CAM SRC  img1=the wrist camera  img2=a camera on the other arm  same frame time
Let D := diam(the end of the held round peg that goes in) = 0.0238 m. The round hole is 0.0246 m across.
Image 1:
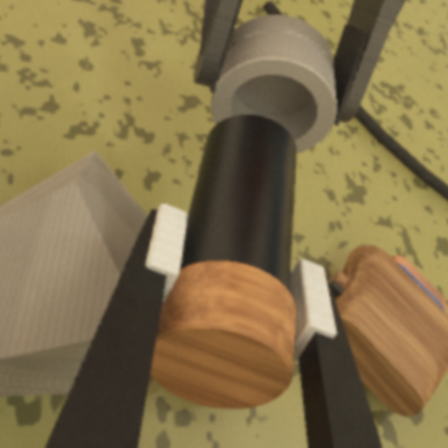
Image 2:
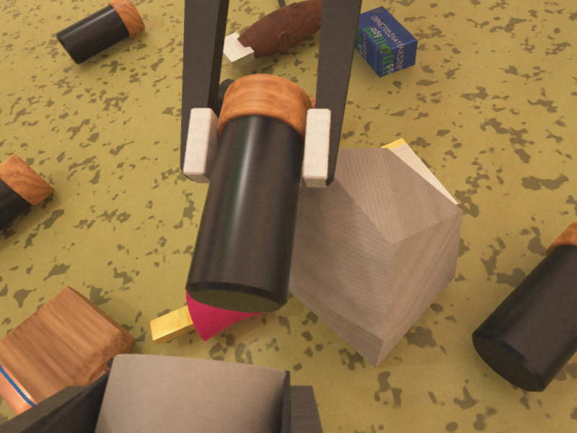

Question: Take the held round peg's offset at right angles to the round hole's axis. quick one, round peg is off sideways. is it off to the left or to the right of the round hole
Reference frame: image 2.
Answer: to the right
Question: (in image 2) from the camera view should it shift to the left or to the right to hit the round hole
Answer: to the left
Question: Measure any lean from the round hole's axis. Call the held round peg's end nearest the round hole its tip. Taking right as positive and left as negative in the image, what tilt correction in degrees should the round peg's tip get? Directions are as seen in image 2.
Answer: 1.7°
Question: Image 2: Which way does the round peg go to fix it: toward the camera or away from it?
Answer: Toward the camera, 2 mm.
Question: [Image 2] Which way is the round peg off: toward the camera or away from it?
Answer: Away from the camera, 2 mm.
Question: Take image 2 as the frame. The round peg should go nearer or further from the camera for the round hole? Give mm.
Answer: Nearer, 2 mm.
